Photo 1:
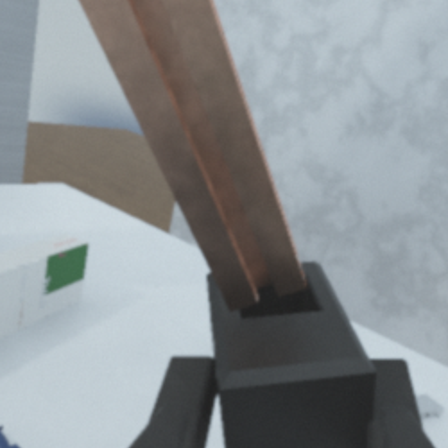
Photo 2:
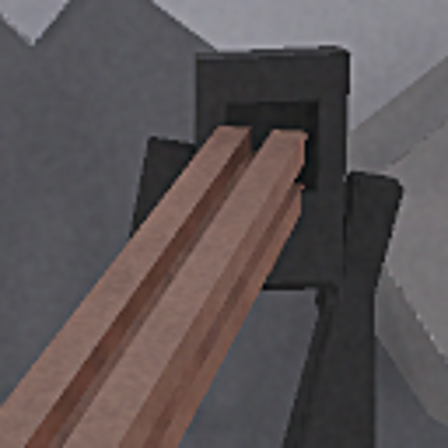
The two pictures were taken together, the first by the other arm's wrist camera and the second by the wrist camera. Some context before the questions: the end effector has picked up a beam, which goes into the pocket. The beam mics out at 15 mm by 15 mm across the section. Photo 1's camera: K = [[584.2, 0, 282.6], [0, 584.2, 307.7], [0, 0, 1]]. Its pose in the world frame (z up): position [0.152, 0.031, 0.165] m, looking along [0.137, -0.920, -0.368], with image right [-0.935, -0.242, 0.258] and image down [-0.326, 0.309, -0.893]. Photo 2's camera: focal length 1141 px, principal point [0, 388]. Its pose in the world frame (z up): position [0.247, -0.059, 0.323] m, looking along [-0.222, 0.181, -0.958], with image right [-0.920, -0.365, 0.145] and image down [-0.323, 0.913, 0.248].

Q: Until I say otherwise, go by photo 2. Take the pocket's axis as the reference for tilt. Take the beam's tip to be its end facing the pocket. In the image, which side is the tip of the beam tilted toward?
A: Right
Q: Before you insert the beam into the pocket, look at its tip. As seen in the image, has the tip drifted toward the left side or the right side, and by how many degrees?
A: The right side, 16 degrees
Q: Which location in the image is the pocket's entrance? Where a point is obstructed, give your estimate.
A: [272, 149]
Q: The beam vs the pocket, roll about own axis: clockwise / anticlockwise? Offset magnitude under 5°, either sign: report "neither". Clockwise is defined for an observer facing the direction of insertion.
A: neither
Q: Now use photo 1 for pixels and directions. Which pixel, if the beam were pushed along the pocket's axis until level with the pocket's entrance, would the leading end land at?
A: [264, 302]
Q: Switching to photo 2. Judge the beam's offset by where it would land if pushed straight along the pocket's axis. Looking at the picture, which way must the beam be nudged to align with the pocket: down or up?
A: Up
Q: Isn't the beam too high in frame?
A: No
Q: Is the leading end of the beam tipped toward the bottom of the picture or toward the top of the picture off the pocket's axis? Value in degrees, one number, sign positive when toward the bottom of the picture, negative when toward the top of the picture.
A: -13
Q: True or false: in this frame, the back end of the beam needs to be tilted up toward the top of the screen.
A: True
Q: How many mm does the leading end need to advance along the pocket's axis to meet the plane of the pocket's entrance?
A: 6 mm
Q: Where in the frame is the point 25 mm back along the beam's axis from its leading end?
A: [222, 228]
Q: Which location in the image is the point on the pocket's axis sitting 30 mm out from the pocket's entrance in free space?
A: [287, 177]
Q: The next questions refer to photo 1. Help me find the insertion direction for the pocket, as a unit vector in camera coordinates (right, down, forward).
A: [0.01, 0.87, 0.50]
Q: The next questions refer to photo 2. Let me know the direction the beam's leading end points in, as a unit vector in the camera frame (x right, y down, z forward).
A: [0.41, -0.52, 0.75]
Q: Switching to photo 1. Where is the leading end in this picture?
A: [263, 274]
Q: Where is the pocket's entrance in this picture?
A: [275, 294]
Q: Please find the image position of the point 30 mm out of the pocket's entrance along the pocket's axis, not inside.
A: [271, 146]
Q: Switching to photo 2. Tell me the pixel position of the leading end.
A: [259, 170]
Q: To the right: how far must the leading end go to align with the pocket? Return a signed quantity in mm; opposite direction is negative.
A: +2
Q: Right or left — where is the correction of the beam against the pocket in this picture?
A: Right
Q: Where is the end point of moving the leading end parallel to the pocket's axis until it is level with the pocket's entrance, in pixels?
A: [257, 164]
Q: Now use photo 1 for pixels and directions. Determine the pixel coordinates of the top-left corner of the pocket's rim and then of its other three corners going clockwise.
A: [233, 280], [305, 274], [320, 309], [240, 317]
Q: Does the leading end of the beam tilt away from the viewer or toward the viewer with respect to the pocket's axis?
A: away
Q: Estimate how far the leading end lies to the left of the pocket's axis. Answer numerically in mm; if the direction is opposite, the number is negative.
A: +2
